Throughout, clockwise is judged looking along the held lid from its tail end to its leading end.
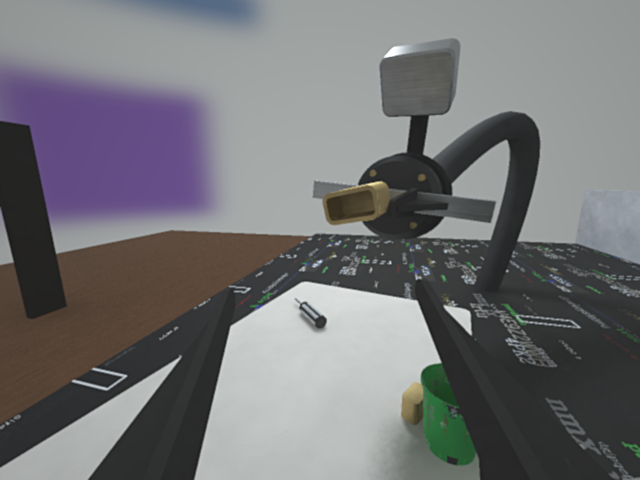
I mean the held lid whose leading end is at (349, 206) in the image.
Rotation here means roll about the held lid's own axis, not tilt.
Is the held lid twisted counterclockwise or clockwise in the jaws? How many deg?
clockwise, 17.7 degrees
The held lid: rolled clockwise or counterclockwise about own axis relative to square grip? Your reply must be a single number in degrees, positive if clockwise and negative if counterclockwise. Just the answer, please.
17.7
